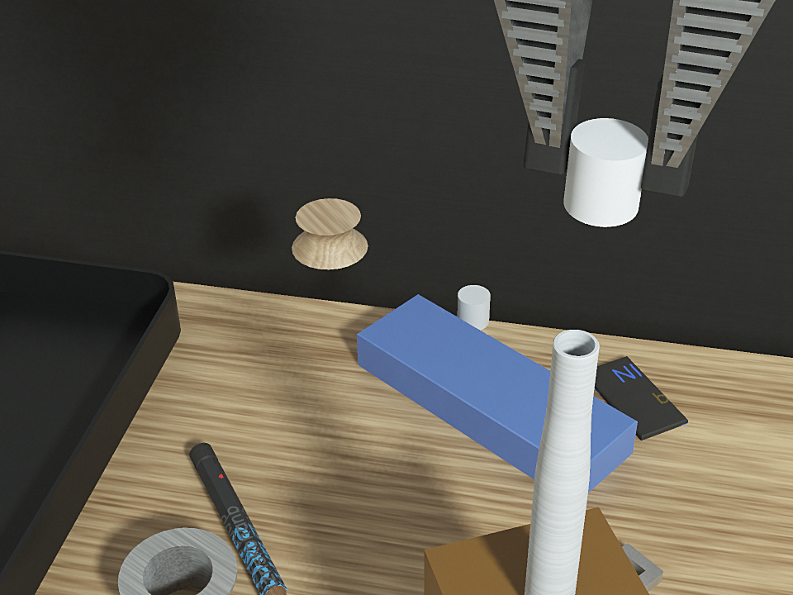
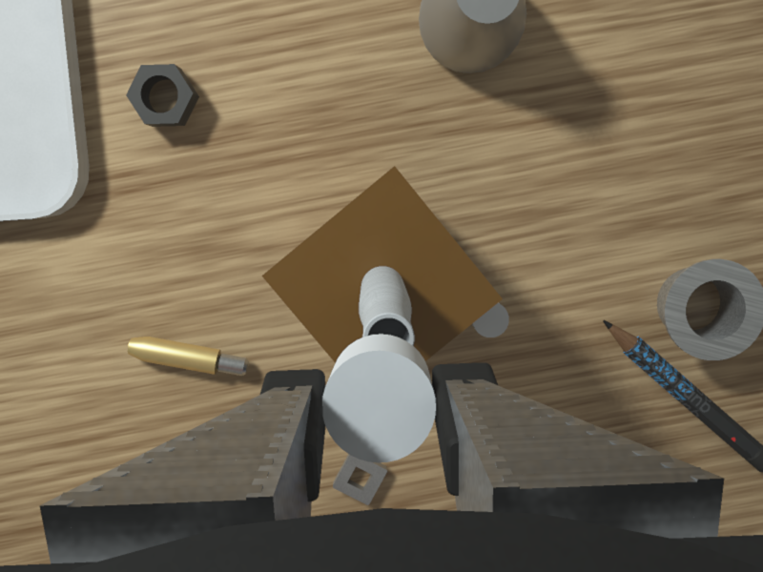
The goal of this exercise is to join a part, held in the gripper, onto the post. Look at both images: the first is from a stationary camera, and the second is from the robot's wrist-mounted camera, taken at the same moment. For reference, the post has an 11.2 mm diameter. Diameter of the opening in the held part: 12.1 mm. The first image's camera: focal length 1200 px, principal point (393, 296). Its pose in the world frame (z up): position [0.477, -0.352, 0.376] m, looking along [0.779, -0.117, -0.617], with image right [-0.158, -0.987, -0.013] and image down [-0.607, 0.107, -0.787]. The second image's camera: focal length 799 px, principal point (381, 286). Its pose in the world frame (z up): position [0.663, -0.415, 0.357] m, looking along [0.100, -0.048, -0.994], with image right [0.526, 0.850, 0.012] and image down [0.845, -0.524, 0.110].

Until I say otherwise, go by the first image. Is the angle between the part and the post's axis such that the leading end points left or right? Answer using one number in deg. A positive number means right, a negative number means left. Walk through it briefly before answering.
Leading end at (600, 205)
10 mm back along its center line: (605, 167)
If it were straight, that would be at (605, 166)
The difference has a component of 1.0 px right
At about 4.68 px/mm, that's 1.0 / 4.68 = 0.2 mm
Its back end leans asin(0.2 / 10) = 1° that way, so its leading end points left
=> -1
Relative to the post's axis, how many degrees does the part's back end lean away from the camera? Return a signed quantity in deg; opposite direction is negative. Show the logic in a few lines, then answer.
If it were straight, the part would be seen about 57° from end-on
It's seen about 54° from end-on
Its back end leans 57 - 54 = 3° towards the camera, so its leading end points away from the camera
=> -3
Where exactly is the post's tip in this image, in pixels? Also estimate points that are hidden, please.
(576, 343)
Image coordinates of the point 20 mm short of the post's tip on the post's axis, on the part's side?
(583, 278)
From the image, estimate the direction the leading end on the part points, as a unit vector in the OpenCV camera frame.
[0.00, 0.76, 0.65]
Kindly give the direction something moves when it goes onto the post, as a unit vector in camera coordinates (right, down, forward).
[0.01, 0.79, 0.62]
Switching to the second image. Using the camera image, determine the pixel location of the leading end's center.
(380, 383)
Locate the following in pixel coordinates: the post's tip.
(388, 338)
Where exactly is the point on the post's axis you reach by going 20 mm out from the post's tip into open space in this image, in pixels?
(390, 356)
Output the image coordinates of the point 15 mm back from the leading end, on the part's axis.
(379, 403)
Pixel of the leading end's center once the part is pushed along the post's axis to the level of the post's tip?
(378, 339)
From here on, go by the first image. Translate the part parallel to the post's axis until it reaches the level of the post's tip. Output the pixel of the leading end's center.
(585, 345)
